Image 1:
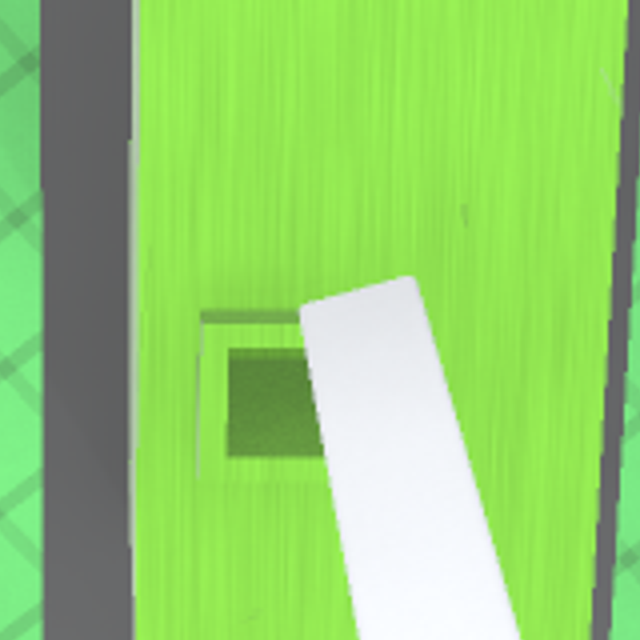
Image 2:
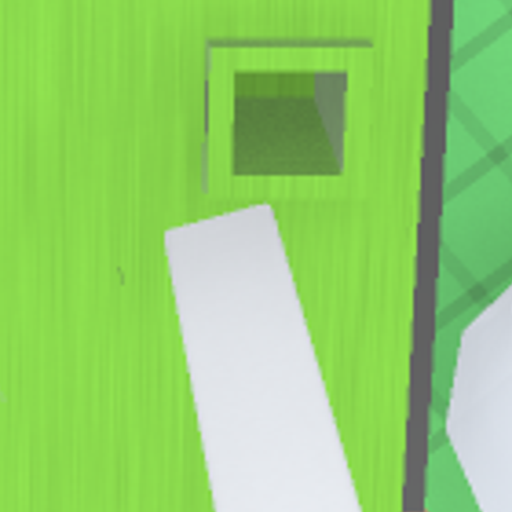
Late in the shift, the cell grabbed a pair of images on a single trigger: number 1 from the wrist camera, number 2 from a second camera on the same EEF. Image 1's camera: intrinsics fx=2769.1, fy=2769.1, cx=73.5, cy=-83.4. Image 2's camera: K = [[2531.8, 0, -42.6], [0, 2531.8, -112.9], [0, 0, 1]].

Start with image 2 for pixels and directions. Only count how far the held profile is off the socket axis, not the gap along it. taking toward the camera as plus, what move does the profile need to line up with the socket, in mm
+7.8 mm
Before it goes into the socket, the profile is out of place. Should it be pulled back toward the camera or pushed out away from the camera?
Pulled back
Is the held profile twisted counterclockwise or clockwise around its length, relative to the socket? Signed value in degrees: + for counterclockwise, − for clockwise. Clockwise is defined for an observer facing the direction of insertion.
17
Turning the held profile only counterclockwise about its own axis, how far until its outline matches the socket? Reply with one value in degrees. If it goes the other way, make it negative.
-17
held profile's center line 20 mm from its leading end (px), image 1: [398, 458]
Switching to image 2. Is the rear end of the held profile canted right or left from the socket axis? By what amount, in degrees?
0°
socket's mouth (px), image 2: [289, 124]
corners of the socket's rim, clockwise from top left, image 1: [228, 348], [348, 348], [345, 457], [226, 457]
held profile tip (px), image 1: [371, 343]
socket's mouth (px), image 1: [286, 403]
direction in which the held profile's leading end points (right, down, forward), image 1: [0.00, -0.28, 0.96]
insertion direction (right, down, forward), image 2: [0.00, -0.28, 0.96]
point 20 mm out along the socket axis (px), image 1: [305, 516]
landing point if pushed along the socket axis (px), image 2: [220, 223]
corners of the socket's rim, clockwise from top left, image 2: [234, 71], [347, 71], [342, 175], [231, 175]
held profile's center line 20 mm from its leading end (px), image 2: [255, 369]
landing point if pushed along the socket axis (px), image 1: [360, 297]
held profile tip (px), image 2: [230, 266]
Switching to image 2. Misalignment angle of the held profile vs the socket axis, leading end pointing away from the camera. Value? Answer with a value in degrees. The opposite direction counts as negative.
0
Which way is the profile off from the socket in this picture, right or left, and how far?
Left, 8.6 mm
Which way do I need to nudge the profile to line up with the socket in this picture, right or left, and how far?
Right, 8.6 mm
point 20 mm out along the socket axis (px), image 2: [318, 212]
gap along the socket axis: 9.3 mm
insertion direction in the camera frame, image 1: [0.00, -0.28, 0.96]
